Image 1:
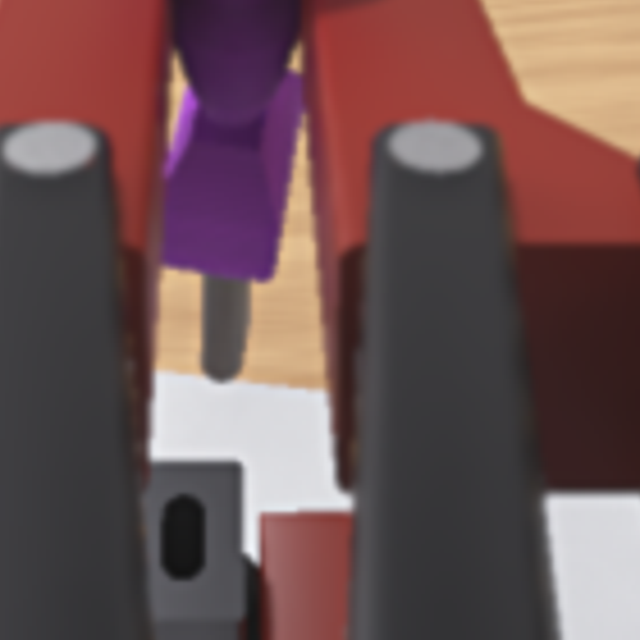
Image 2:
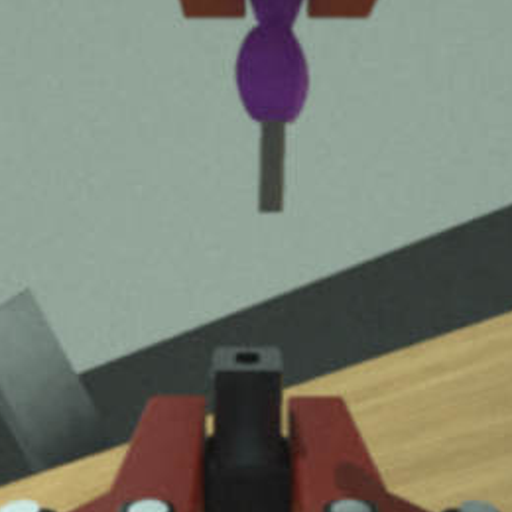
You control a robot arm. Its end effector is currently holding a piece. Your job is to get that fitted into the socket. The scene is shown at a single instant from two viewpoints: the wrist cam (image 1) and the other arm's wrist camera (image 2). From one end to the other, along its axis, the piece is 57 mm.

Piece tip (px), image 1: (225, 344)
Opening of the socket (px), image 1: (183, 536)
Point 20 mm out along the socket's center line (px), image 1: (180, 386)
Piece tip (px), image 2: (270, 211)
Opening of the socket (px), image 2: (247, 357)
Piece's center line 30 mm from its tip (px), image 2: (275, 13)
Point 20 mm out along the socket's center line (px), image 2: (247, 232)
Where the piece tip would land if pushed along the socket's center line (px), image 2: (270, 355)
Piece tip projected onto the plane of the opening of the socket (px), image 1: (225, 521)
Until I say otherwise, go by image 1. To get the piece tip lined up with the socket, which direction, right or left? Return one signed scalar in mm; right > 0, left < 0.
-3.7
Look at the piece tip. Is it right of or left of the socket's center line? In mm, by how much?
Right, 3.7 mm
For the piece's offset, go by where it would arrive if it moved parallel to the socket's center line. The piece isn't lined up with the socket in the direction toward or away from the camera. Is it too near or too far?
Too far
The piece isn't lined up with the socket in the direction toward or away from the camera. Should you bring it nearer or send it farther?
Nearer
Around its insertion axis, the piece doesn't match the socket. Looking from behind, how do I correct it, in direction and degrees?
Counter-clockwise by 9°
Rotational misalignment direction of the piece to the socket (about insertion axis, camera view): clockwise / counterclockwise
clockwise
